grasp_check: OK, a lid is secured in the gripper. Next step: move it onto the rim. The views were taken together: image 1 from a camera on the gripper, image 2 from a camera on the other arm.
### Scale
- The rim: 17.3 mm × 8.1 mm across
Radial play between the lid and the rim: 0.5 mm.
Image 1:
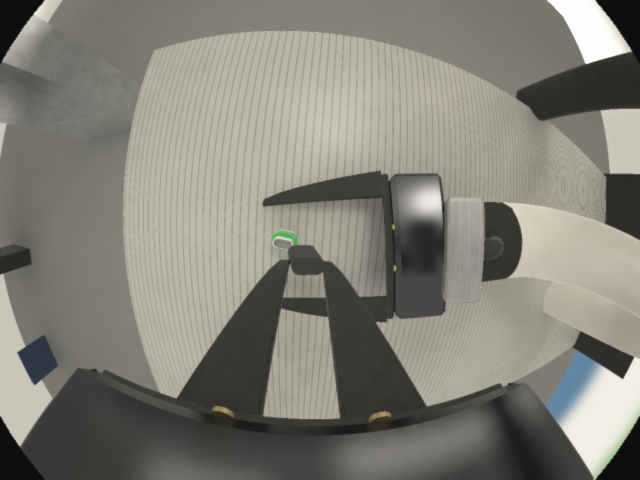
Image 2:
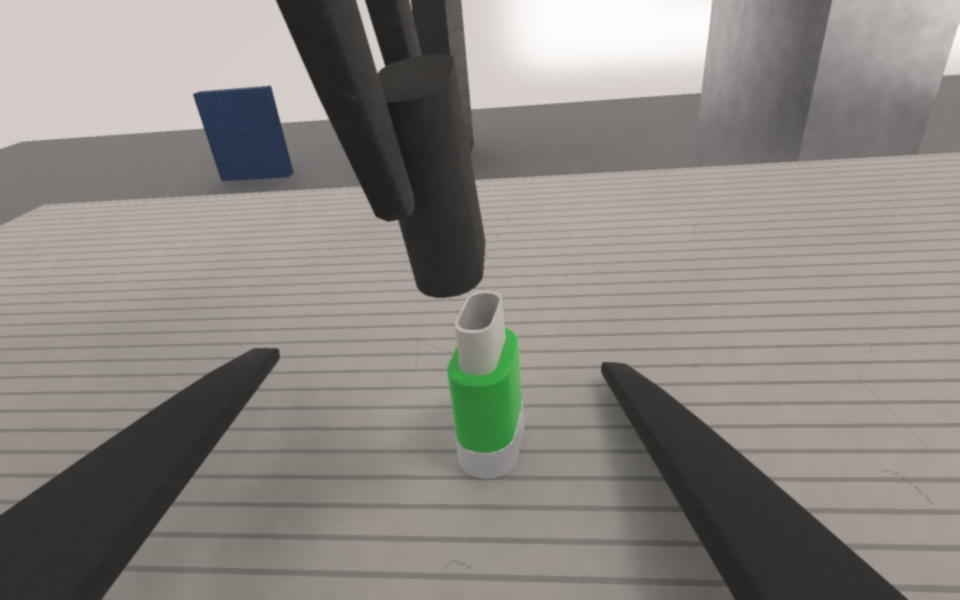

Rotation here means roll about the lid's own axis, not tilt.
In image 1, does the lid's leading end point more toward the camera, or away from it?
Away

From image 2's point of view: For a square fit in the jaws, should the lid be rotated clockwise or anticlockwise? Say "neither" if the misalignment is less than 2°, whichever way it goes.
neither
